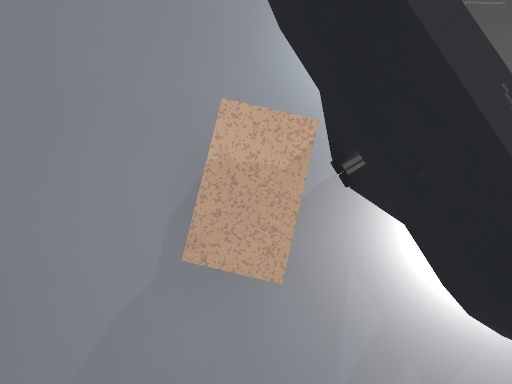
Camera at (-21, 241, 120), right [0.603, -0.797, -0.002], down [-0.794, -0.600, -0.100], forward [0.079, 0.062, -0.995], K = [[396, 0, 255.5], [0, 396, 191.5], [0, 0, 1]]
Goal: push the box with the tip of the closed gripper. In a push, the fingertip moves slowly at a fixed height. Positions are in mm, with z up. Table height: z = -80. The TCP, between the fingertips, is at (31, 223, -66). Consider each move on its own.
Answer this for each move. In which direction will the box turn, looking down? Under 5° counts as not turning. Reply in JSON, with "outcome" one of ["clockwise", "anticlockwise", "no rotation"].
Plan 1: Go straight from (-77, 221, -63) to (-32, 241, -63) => {"outcome": "no rotation"}
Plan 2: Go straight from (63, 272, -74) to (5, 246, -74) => {"outcome": "clockwise"}
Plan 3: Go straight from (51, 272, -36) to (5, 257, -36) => {"outcome": "no rotation"}
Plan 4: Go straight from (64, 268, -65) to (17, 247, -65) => {"outcome": "clockwise"}
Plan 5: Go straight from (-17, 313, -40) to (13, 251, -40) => {"outcome": "clockwise"}
